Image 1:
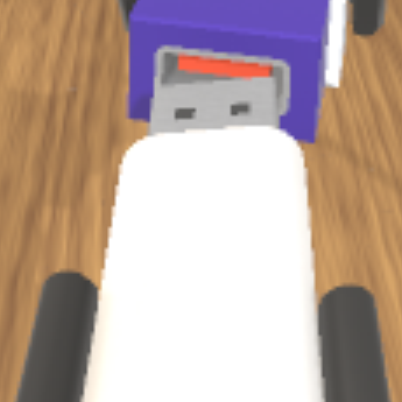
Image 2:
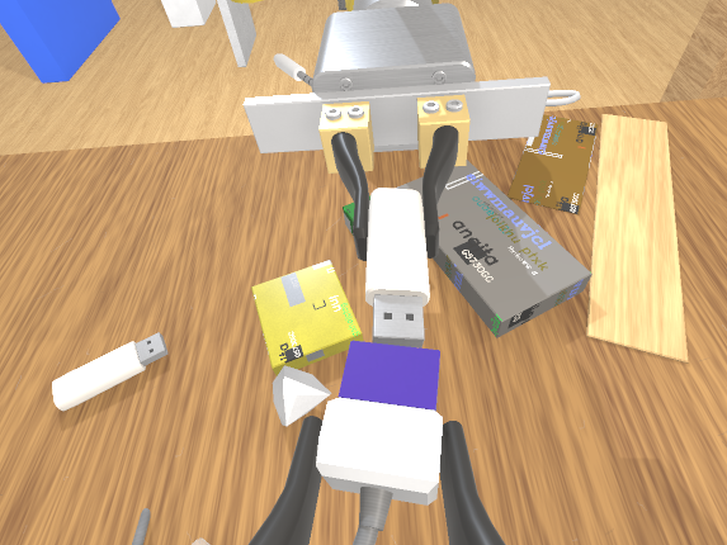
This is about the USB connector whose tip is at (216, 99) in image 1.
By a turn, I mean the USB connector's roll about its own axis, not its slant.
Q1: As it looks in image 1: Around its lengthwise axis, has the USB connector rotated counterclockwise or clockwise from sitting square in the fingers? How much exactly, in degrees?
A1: 9 degrees counterclockwise
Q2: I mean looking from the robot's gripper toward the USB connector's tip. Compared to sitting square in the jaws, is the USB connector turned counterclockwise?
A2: yes
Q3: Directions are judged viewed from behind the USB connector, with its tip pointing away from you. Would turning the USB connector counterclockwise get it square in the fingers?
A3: no
